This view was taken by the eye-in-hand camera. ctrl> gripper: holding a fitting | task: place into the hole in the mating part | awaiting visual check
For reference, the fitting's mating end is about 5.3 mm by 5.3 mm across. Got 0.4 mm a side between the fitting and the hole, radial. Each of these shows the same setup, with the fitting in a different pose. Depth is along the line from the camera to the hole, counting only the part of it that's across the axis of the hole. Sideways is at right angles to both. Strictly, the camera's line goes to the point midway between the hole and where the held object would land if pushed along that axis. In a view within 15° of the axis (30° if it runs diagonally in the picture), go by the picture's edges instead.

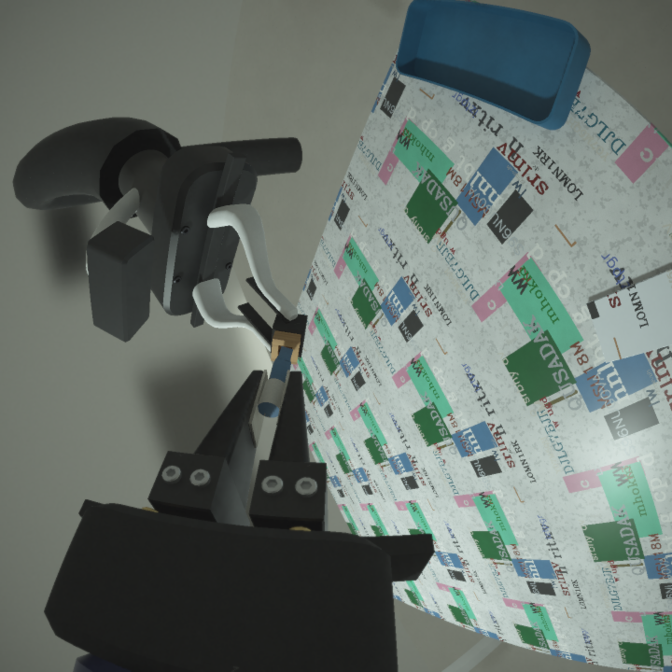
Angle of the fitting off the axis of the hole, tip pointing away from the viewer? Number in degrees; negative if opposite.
0

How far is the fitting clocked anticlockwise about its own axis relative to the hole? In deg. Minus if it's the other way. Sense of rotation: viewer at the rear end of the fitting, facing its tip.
-9
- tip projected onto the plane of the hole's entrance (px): (286, 349)

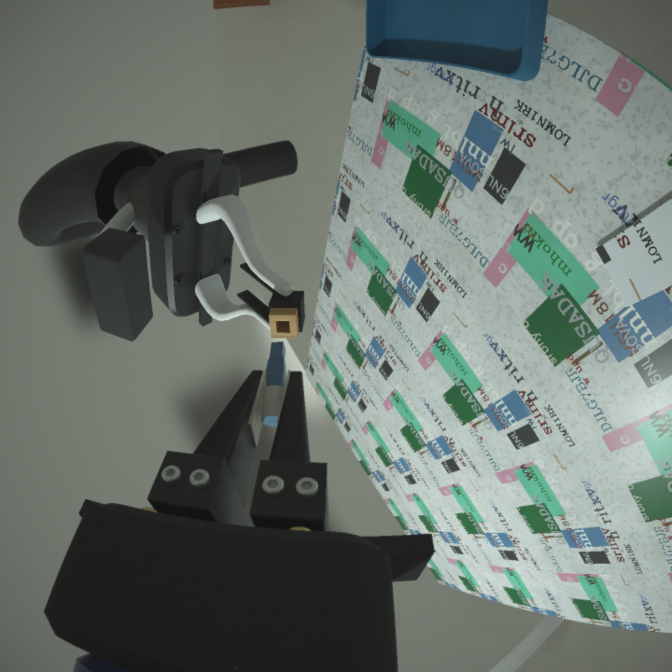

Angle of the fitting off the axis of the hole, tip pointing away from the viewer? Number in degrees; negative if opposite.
-13

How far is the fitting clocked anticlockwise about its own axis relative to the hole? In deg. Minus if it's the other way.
6
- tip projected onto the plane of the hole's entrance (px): (281, 334)

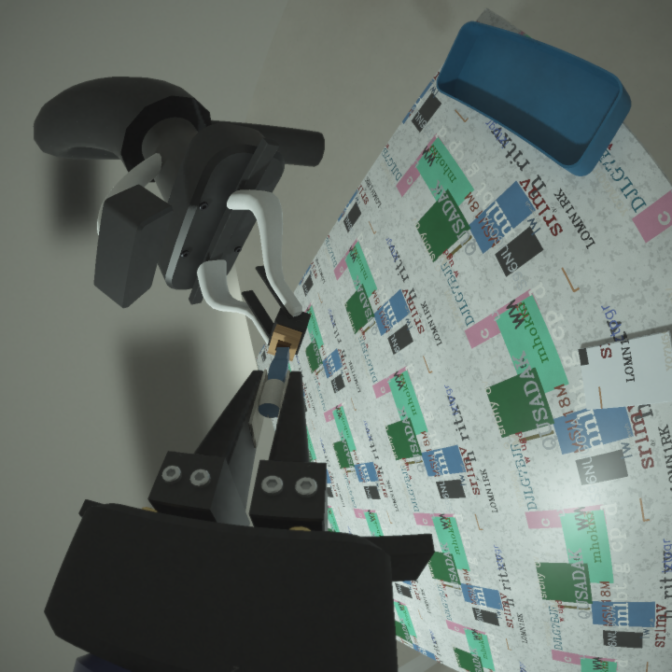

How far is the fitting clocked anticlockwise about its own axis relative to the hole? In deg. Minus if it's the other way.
19
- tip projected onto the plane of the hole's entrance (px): (284, 349)

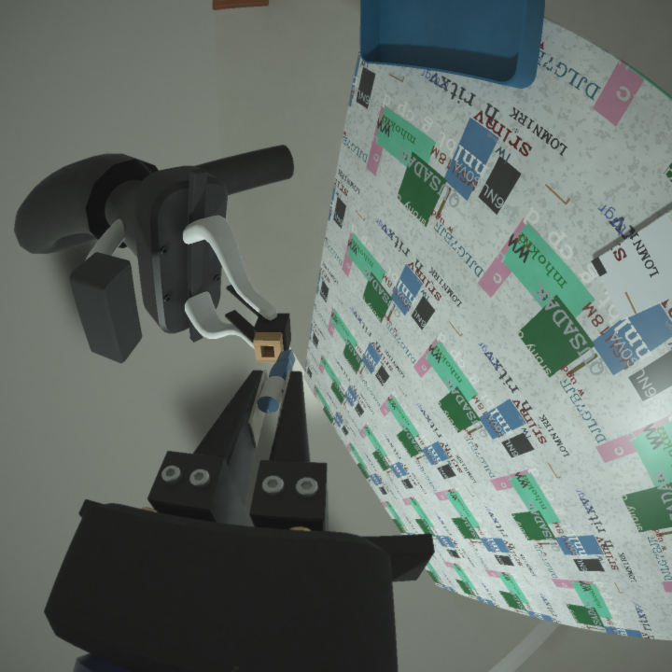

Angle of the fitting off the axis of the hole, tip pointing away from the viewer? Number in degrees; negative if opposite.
5

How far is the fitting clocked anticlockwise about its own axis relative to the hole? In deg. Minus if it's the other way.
17
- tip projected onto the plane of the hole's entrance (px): (288, 352)

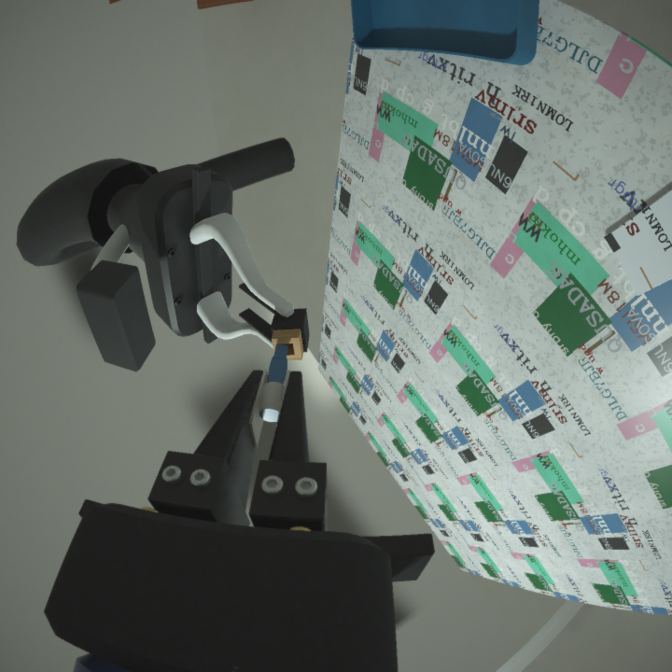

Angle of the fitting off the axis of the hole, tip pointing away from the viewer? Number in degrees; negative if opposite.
-4

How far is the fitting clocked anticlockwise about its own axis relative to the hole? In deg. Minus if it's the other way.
-17
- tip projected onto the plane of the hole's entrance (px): (281, 348)
